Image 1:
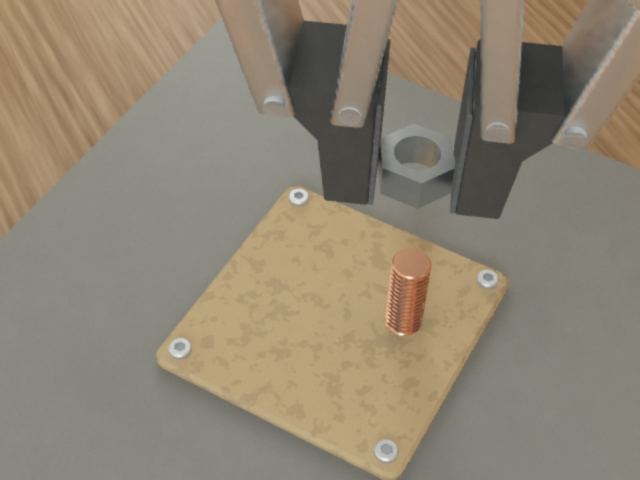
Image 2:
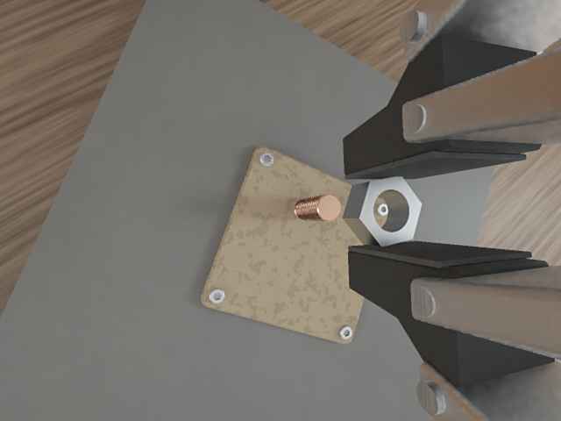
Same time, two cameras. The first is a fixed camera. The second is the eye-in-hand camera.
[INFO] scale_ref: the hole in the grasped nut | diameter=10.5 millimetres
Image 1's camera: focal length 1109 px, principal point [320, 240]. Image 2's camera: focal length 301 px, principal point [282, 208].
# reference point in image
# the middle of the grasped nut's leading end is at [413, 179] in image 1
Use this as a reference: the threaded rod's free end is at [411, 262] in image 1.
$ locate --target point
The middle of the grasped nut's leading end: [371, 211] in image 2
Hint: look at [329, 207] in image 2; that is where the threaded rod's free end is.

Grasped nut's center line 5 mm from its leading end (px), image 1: [415, 163]
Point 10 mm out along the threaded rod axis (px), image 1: [415, 236]
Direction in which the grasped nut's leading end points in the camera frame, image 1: [-0.03, 0.65, 0.76]
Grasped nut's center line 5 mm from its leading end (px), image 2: [382, 211]
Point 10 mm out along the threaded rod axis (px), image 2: [343, 206]
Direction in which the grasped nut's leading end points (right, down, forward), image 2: [-0.31, 0.03, 0.95]
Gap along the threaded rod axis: 27.8 mm
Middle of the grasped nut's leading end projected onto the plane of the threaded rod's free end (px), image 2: [326, 213]
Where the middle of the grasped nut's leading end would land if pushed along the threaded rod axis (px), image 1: [403, 257]

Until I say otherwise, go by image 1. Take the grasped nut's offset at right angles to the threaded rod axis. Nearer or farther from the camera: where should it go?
nearer

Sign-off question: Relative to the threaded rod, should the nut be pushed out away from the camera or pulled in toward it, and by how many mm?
In toward the camera, 1.4 mm

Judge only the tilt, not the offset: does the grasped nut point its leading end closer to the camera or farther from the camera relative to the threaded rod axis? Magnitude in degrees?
0.0°

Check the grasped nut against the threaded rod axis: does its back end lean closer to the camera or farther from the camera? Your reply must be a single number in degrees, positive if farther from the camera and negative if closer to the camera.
0.0
